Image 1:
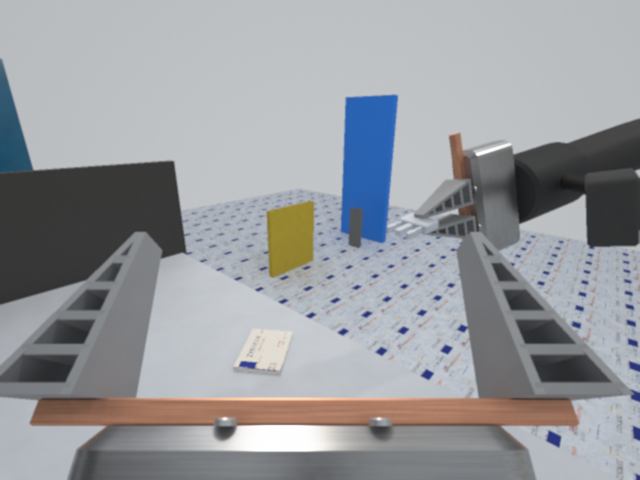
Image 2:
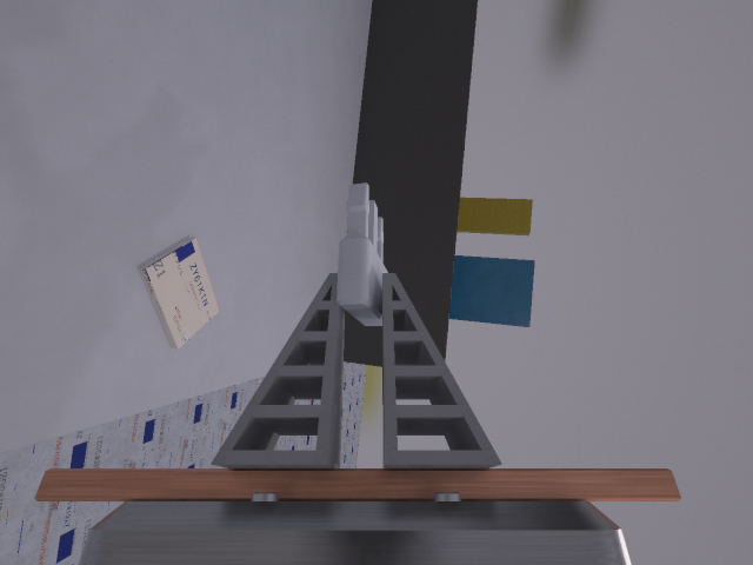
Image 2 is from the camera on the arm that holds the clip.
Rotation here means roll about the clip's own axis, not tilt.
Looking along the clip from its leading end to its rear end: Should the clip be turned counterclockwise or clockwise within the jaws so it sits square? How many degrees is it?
12° counterclockwise
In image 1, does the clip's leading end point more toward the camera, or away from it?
toward
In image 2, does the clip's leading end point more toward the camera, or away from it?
away
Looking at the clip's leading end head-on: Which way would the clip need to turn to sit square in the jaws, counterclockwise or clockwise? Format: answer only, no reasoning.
counterclockwise
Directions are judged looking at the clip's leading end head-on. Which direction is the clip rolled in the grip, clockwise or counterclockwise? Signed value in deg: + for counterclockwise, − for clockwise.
-12
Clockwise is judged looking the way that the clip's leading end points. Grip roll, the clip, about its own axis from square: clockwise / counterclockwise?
counterclockwise
